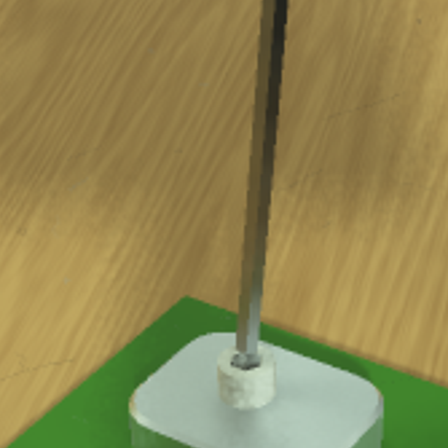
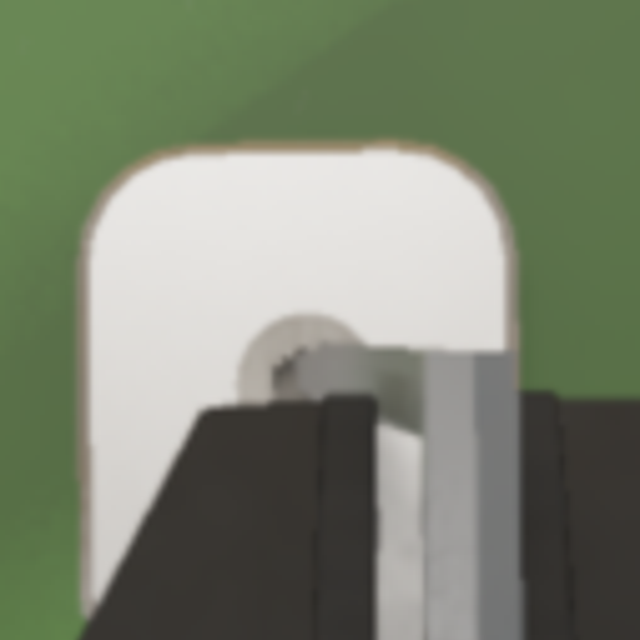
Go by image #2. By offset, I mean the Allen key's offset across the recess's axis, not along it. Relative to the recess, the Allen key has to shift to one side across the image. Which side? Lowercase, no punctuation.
left
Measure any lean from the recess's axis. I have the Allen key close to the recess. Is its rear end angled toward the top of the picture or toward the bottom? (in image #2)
Bottom
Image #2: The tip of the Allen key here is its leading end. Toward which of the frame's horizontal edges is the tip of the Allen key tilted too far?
Toward the top edge
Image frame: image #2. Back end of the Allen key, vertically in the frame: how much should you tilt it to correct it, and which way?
3°, up
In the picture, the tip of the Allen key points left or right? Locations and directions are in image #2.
left
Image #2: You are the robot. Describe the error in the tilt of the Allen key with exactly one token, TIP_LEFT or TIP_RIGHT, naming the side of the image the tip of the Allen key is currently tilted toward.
TIP_LEFT
